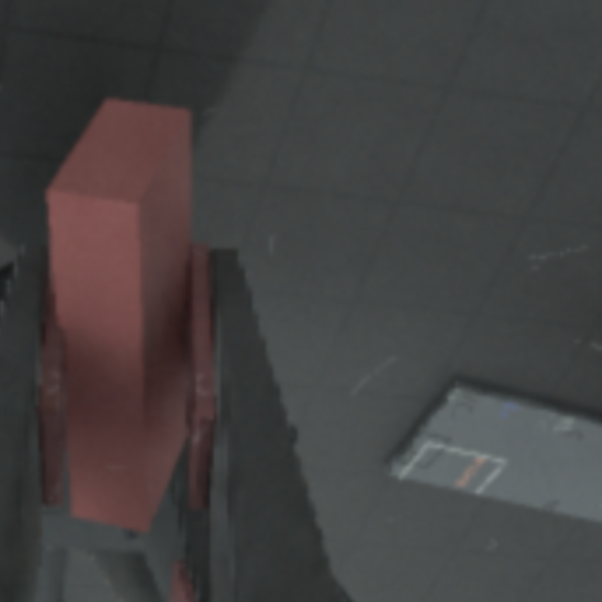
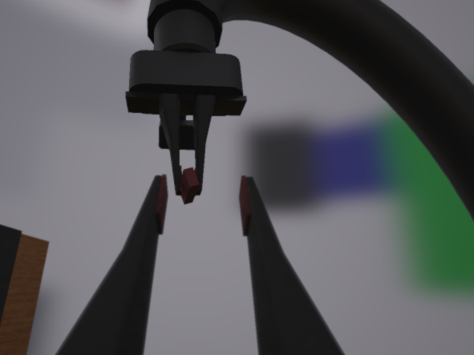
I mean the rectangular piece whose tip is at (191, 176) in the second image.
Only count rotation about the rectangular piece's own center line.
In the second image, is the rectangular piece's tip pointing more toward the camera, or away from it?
toward
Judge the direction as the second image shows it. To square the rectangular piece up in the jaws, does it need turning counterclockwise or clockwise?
clockwise
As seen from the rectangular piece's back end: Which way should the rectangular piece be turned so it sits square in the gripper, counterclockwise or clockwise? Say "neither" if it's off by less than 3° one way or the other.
counterclockwise
